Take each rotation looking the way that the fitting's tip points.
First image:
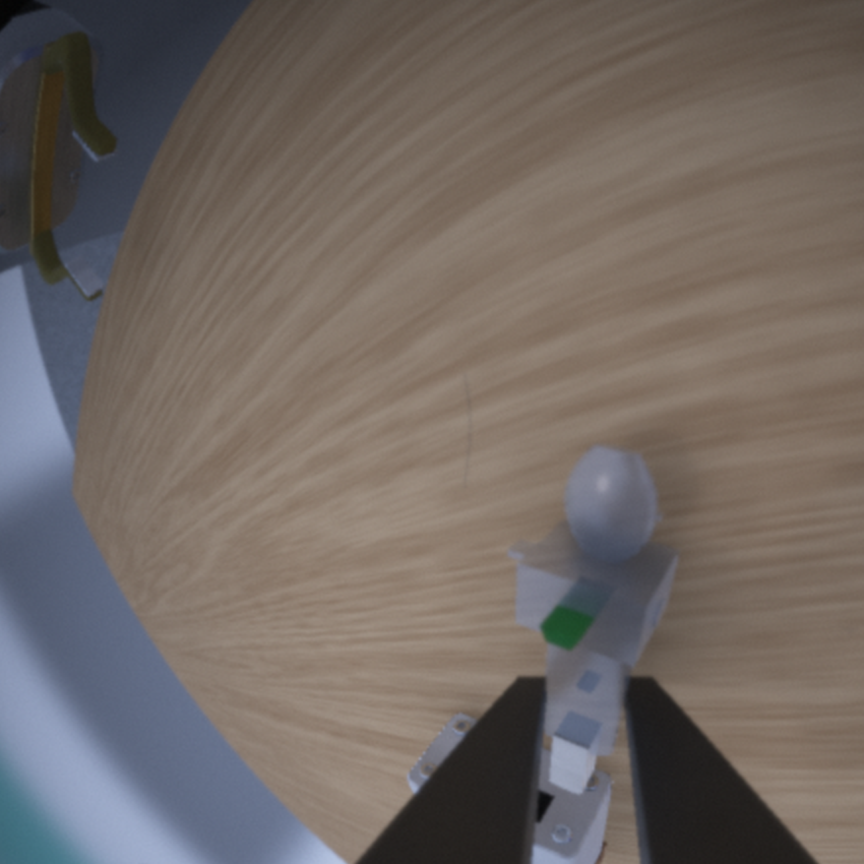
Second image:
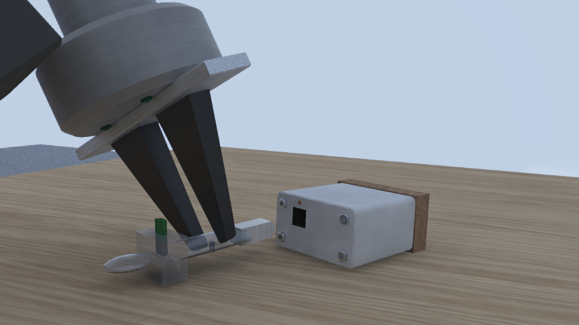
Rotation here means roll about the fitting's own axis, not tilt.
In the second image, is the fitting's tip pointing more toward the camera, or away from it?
away
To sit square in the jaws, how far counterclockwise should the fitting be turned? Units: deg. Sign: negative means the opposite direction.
23.8
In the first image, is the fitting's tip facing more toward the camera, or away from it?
away
